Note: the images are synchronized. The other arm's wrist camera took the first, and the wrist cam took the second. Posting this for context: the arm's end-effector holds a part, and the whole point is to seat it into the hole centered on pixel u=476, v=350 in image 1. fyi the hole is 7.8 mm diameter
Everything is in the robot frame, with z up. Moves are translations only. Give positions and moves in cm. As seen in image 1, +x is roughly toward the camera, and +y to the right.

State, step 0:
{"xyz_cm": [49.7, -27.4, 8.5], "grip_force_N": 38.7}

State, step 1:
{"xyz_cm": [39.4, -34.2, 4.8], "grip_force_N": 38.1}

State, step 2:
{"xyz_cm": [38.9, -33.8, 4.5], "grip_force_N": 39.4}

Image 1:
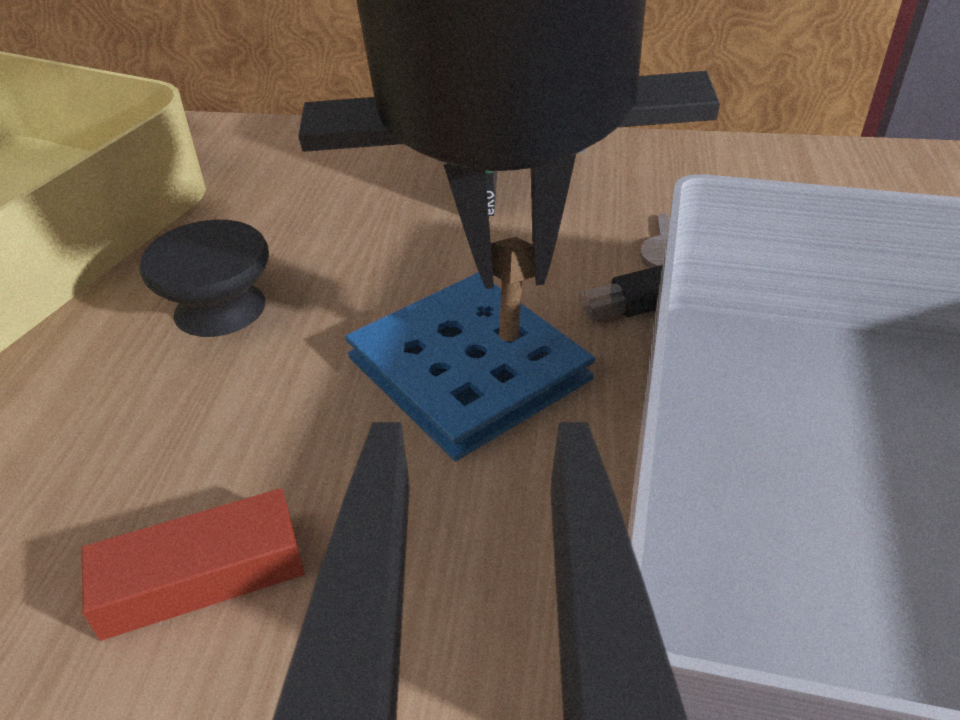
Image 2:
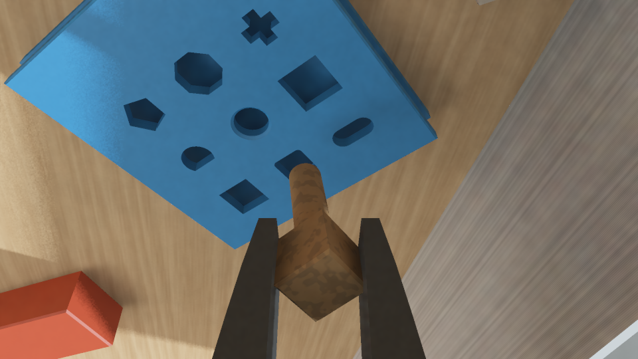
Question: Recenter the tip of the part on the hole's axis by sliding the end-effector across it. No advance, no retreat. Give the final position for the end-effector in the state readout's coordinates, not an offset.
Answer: [38.2, -34.9, 4.5]

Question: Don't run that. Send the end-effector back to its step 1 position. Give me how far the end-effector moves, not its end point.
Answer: [0.5, -0.4, 0.3]
